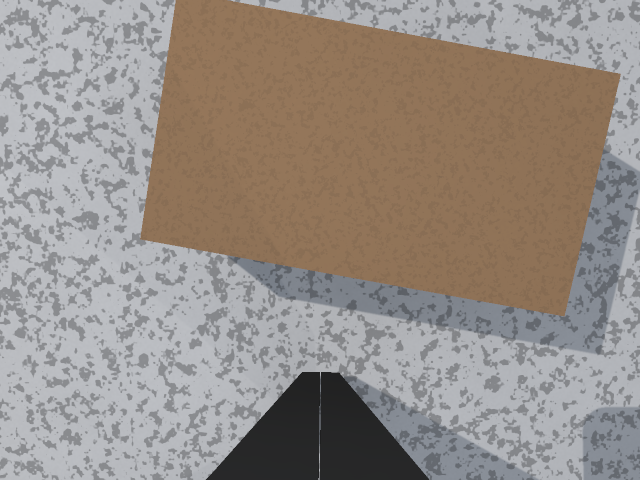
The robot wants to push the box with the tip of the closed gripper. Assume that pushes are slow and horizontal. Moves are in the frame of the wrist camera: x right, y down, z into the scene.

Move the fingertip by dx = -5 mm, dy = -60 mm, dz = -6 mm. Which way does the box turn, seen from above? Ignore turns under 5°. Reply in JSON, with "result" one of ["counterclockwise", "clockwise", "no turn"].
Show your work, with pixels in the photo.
The push goes from (320, 405) to (297, 157).
In the photo, it goes mostly up.
The center of mass is at (367, 163). Projected to the push's height, it's at (363, 167).
The push's line passes left of the center of mass.
Pushing up, left of the center of mass, turns it clockwise.
Answer: {"result": "clockwise"}
